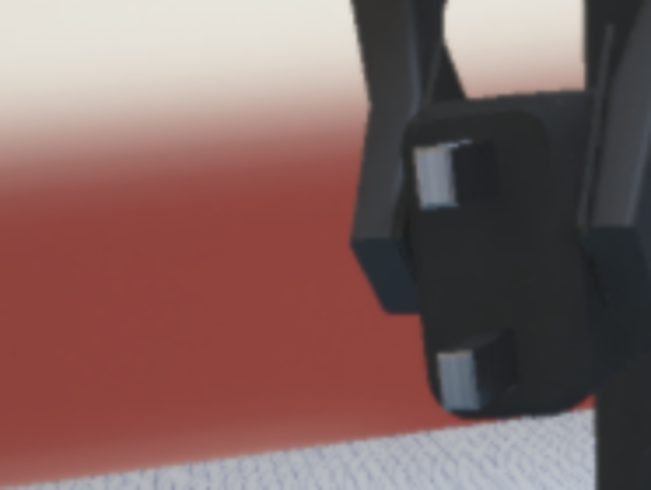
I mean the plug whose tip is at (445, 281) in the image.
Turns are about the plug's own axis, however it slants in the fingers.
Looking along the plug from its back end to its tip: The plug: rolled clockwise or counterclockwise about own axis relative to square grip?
clockwise
